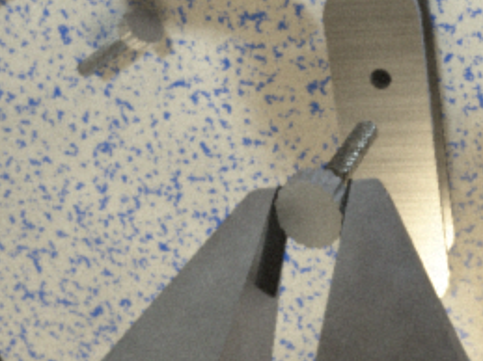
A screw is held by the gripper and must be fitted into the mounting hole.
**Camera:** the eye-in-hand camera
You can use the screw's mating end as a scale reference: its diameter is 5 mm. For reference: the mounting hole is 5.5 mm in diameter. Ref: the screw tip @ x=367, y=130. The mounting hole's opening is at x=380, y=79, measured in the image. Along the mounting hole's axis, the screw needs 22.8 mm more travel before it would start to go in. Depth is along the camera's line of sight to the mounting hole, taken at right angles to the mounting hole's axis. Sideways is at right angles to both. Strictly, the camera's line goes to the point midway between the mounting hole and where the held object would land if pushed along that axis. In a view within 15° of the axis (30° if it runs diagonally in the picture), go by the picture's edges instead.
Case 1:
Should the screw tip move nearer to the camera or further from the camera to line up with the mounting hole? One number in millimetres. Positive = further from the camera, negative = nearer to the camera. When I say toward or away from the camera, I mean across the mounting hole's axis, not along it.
1.2
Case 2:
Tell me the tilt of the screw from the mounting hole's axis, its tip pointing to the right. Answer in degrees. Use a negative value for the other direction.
7
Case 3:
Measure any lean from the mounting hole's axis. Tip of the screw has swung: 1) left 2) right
2
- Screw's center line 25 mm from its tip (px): x=309, y=213
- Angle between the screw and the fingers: 34°
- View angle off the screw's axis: 37°
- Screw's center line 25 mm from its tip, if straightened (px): x=328, y=218
